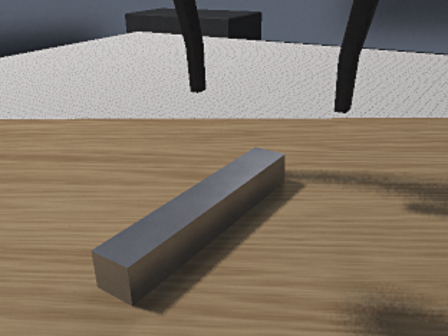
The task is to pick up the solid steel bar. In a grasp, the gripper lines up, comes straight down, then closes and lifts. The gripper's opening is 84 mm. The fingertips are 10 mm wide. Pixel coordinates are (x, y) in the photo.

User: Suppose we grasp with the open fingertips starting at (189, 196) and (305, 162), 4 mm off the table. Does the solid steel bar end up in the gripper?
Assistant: No
